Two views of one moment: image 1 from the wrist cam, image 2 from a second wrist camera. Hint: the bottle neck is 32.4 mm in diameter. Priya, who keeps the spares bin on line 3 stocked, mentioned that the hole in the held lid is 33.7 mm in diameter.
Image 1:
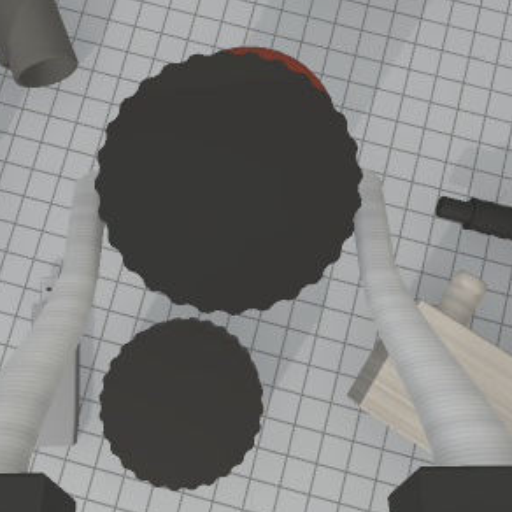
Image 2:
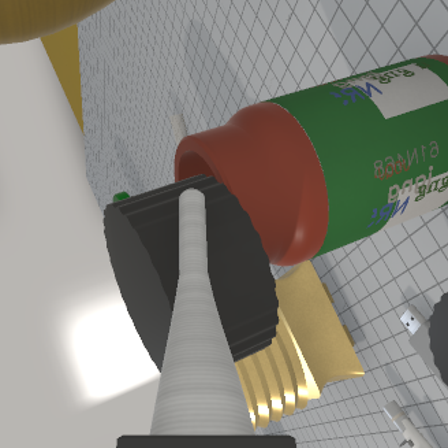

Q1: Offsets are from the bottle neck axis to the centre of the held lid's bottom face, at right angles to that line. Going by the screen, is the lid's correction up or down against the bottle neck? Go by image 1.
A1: The correction is up on the screen.

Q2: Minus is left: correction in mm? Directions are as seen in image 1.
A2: 4.1 mm
